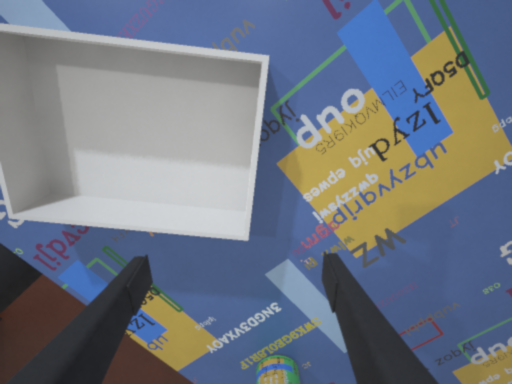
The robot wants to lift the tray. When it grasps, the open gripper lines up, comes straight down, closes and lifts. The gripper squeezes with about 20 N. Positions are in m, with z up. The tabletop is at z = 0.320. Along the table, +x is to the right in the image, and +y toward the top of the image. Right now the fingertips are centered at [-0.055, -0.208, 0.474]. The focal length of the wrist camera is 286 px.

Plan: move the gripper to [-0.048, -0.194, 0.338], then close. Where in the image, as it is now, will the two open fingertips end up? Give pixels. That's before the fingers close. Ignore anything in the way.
[211, 155] and [298, 153]

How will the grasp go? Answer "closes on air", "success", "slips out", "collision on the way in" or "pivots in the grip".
success
